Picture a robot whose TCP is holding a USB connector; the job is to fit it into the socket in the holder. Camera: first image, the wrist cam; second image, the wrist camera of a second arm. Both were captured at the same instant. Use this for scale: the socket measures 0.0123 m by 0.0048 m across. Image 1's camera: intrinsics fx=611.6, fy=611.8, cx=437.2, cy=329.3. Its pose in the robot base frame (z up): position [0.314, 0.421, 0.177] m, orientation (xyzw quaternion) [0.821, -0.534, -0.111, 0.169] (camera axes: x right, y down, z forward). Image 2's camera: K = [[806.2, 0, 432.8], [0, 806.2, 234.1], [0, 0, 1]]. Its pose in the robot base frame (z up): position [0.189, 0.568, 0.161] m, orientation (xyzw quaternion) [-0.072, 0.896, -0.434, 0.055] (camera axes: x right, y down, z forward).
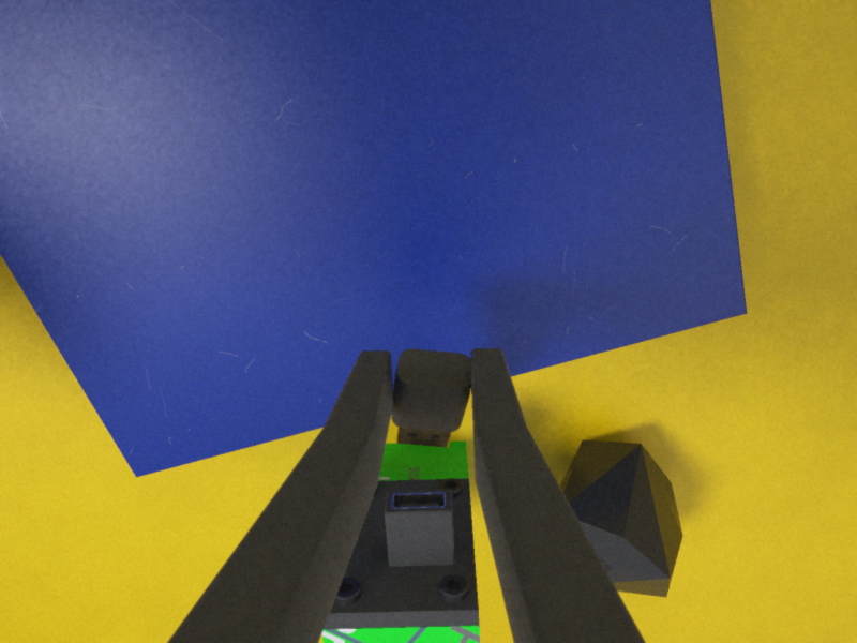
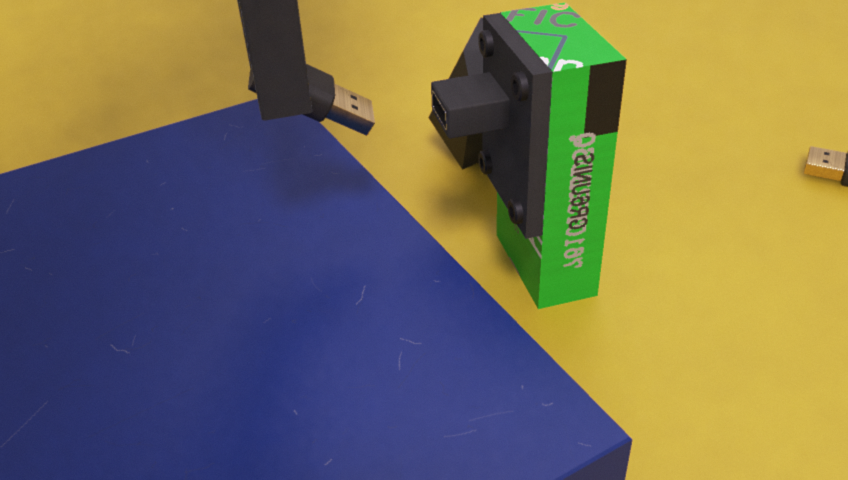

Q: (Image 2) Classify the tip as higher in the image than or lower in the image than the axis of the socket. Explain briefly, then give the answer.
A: Tip at [369, 118], socket at [439, 109]
Gap along the axis ≈ 18.1 mm
Pushed straight in, it lands at [437, 106]
Its miss has a component of 3.4 px up in the image
Scale that way ≈ 3.87 px/mm
Offset = 3.4 / 3.87 = 0.9 mm
So: Higher
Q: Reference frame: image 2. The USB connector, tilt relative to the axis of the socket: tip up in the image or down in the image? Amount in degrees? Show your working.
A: Tip at [369, 118]
10 mm back along its center line: [335, 102]
If it were straight, that would be at [331, 124]
The difference has a component of 21.2 px up in the image
At about 3.99 px/mm, that's 21.2 / 3.99 = 5.3 mm
Its tail end leans asin(5.3 / 10) = 32° that way, so its tip points down in the image
So: 32° down
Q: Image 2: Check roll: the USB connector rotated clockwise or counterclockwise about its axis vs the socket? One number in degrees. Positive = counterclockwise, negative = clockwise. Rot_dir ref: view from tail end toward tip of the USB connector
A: -2
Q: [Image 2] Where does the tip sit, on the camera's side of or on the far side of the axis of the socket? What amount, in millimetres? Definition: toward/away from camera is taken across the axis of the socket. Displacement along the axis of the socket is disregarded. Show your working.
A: Image 2: tip at [369, 118], socket at [439, 109]
Image 1: tip at [422, 436], socket at [418, 500]
Let g be the gap along the axis, d the offset away from image 2's camera, and s the offset downward in image 2
s ≈ -0.9 mm
In image 2 it looks 18.0 mm out along the axis: 0.97 g + 0.23 d = 18.0
In image 1 it looks 1.7 mm across the axis (right is positive): 0.9 d - 0.44 s = 1.7
Solving: g = 18.2 mm, d = 1.4 mm
So: 1.4 mm to the far side
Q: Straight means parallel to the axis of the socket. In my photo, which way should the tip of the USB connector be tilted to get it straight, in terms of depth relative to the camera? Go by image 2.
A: Toward the camera
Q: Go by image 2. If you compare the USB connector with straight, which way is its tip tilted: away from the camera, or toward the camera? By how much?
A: Away from the camera, 11 degrees
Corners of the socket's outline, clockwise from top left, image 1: [394, 494], [444, 493], [444, 506], [393, 507]
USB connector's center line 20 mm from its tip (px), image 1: [430, 396]
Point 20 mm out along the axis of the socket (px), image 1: [414, 429]
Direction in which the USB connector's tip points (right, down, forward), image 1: [-0.10, 0.55, 0.83]
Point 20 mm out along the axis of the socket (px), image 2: [364, 122]
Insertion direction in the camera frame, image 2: [0.96, -0.19, 0.19]
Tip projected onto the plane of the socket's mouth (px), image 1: [425, 500]
